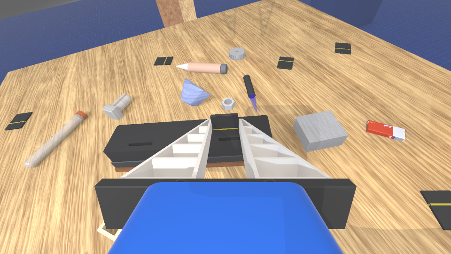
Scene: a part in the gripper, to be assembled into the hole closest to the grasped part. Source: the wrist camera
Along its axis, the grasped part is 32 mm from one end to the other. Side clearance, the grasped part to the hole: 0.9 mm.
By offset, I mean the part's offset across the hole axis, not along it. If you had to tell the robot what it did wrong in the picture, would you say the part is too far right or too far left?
I'd say it's too far left.

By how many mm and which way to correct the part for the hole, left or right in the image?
4 mm right

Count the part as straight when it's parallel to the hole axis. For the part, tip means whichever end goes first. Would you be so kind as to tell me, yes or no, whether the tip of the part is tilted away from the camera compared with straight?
Yes

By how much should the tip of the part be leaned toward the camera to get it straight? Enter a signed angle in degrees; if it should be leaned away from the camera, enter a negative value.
8°
